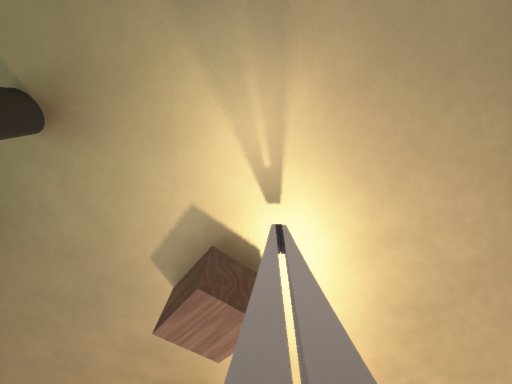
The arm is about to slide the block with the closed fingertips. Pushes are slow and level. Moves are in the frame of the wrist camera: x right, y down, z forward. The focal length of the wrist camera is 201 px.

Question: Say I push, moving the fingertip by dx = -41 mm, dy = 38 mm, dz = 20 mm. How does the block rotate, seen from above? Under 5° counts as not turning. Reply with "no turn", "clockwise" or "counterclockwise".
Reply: counterclockwise

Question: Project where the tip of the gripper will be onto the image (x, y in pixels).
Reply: (214, 277)

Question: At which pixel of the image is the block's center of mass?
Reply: (215, 304)

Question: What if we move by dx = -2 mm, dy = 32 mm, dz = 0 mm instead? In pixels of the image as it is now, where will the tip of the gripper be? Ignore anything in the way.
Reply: (274, 282)

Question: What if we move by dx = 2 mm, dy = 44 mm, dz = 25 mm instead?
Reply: (277, 283)
